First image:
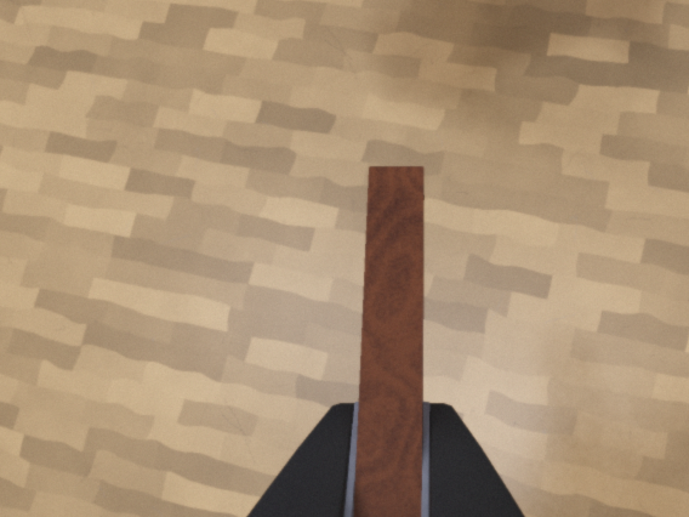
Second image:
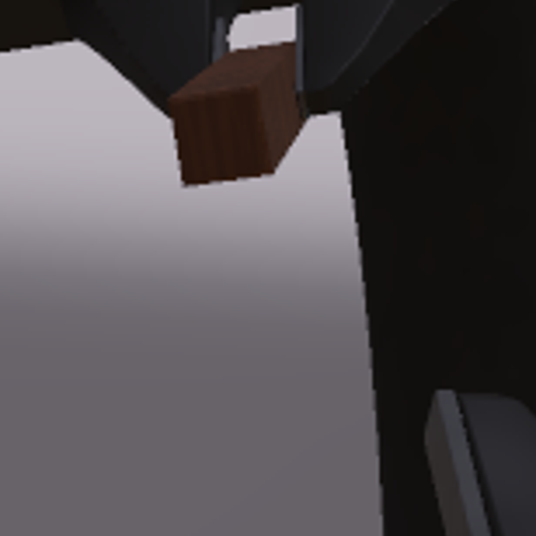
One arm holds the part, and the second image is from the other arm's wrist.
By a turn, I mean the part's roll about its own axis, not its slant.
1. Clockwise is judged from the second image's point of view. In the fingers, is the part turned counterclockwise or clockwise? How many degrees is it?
0°
